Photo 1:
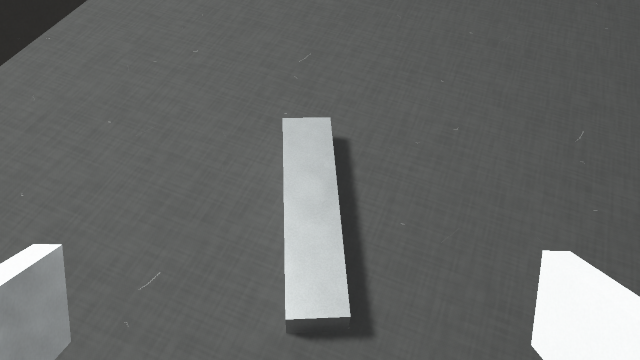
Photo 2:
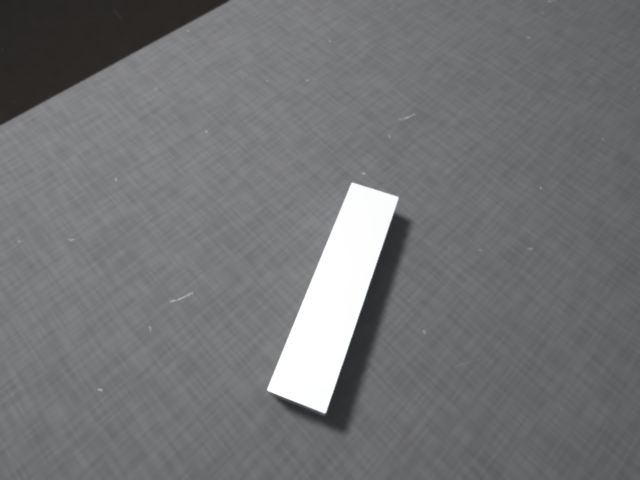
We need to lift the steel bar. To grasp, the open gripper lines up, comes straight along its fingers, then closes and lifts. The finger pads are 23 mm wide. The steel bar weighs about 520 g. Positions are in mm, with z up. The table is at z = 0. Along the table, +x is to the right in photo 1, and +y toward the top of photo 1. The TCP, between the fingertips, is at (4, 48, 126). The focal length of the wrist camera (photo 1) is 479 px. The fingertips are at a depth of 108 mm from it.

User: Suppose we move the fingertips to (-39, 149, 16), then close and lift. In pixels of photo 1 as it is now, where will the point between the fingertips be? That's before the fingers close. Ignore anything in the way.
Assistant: (227, 204)

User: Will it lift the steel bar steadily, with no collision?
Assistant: No

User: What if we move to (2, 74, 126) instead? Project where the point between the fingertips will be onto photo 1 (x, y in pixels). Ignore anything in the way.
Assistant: (297, 199)

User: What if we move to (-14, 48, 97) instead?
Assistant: (237, 340)

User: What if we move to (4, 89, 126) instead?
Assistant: (307, 156)

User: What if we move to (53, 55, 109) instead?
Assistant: (491, 299)

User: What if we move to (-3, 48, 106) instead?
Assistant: (279, 327)

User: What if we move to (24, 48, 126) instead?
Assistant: (395, 296)

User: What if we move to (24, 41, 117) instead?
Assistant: (392, 340)
